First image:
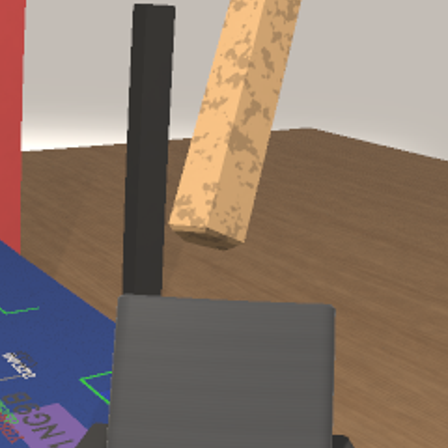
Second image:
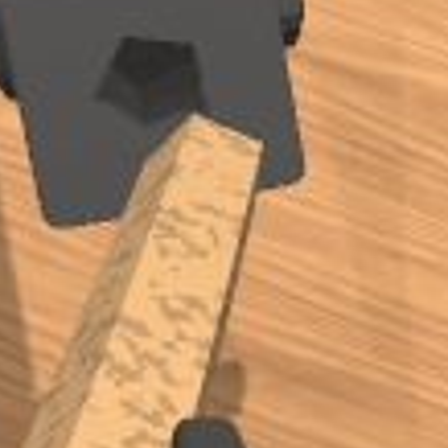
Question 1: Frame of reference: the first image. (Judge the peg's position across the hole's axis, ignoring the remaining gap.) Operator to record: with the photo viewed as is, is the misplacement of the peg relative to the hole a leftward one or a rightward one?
Leftward
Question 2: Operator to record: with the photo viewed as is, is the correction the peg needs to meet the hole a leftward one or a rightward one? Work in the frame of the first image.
Rightward
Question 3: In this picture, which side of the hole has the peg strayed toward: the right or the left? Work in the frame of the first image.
It has strayed toward the left.
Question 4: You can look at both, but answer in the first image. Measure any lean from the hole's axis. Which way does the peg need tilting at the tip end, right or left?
Right
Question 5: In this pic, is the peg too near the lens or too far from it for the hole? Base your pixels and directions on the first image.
Too far
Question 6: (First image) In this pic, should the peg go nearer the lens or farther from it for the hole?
Nearer
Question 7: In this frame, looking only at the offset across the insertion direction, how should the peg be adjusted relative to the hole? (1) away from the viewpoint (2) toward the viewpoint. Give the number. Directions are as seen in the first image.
2
